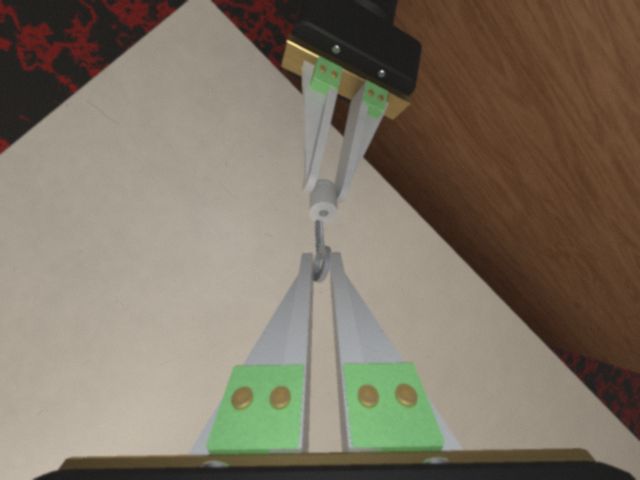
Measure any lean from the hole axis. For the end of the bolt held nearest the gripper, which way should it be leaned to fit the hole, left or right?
left

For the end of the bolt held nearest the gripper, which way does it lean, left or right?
right

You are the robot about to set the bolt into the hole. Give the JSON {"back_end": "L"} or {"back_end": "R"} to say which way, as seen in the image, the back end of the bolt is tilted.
{"back_end": "R"}

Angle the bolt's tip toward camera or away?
toward

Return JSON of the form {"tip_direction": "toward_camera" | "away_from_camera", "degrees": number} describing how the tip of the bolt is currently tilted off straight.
{"tip_direction": "away_from_camera", "degrees": 3}

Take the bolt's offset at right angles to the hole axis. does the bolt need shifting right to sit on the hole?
yes

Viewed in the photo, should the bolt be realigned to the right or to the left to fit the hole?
Right

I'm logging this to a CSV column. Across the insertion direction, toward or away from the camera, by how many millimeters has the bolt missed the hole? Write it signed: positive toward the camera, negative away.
-1.3

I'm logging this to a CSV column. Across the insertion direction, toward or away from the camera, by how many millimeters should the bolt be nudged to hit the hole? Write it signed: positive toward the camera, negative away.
1.3
